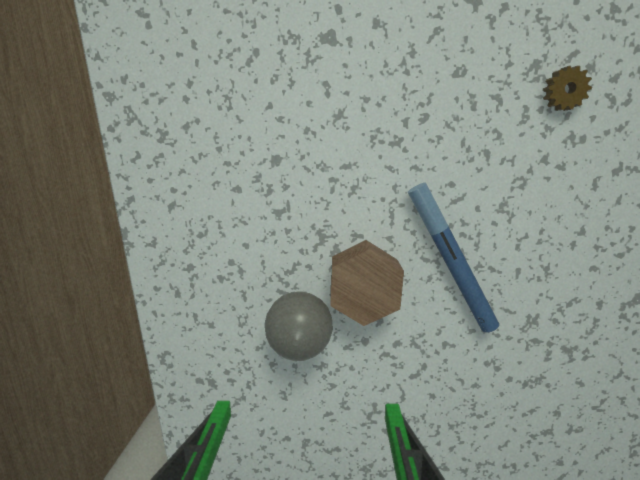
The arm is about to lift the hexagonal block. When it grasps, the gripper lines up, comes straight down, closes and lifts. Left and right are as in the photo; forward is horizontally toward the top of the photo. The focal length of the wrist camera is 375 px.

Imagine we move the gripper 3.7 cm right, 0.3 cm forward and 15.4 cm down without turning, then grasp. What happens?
It's held firmly, and lifts cleanly.
